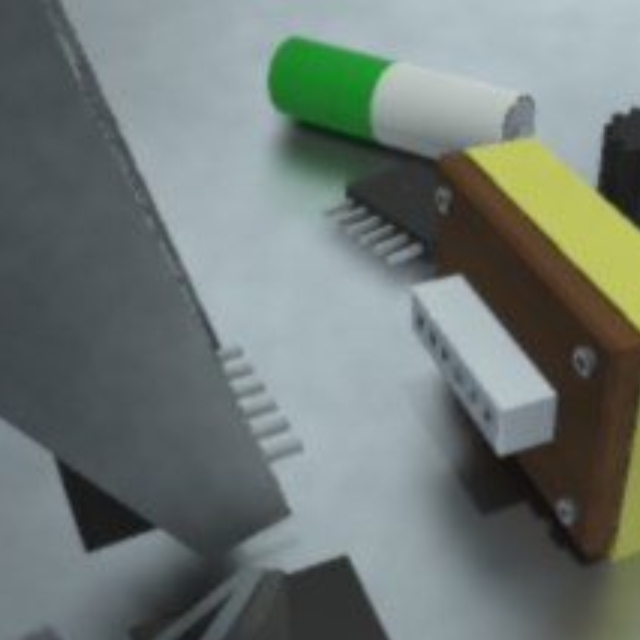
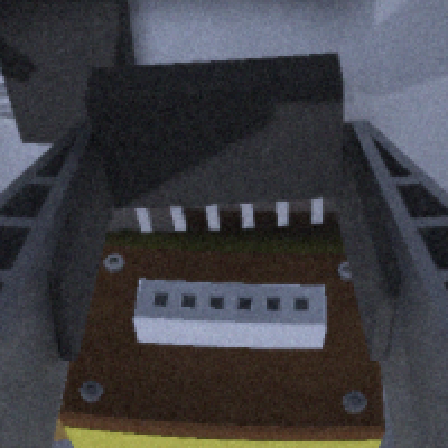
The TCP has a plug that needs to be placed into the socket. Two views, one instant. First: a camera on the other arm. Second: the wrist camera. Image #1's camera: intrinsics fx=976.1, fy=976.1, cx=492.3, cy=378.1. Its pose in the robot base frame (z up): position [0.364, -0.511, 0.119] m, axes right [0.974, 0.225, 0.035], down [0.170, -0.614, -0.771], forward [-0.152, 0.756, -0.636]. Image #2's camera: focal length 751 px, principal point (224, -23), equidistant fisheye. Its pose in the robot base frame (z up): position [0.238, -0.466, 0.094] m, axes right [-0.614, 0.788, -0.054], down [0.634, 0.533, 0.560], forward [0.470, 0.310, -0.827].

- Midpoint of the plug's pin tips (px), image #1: (269, 394)
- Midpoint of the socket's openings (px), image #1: (451, 366)
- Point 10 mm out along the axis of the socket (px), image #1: (392, 382)
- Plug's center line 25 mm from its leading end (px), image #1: (92, 450)
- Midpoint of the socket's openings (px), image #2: (230, 302)
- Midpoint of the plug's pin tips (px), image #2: (231, 224)
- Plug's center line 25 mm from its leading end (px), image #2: (216, 103)
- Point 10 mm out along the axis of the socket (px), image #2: (230, 273)
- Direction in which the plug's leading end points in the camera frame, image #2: [0.08, 0.83, 0.55]
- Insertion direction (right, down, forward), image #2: [0.02, 0.83, 0.56]
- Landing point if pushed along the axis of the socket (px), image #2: (232, 319)
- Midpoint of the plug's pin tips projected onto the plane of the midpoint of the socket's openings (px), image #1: (450, 346)
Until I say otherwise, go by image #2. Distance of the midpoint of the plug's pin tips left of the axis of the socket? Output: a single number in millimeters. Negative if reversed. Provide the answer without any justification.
0
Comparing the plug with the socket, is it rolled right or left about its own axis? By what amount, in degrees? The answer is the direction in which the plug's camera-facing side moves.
Right, 3°
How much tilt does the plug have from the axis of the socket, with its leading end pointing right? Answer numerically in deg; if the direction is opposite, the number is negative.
4
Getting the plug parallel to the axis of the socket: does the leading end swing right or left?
Left
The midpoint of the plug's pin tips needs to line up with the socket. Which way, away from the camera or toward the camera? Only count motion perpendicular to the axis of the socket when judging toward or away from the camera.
Away
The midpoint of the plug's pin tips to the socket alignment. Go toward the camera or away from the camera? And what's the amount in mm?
Away, 4 mm
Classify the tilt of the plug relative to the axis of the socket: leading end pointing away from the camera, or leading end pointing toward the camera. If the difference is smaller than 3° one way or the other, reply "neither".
neither
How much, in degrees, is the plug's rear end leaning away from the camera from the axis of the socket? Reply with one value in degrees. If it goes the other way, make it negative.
1
